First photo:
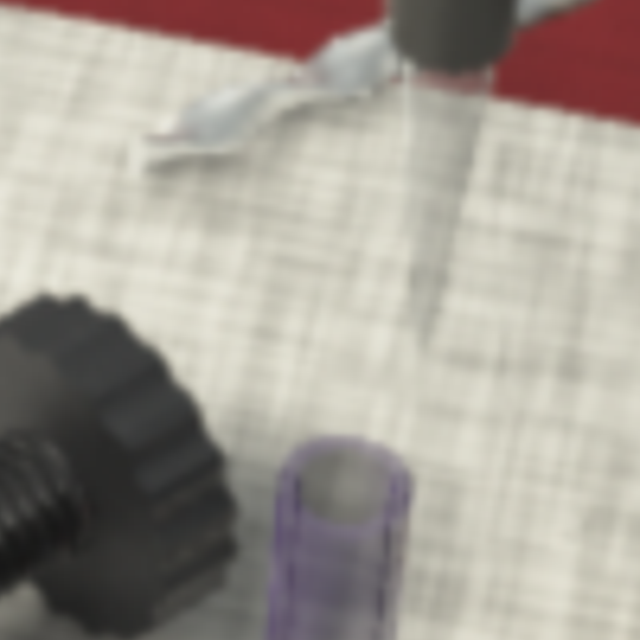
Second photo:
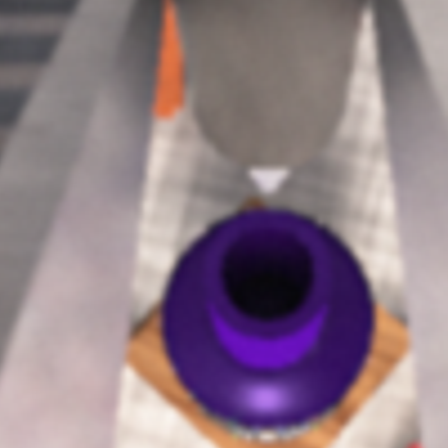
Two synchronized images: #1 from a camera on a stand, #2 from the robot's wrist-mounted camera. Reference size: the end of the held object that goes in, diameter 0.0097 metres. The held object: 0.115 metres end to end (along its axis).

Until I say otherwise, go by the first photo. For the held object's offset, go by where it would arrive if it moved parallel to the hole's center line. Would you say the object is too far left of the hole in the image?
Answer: No
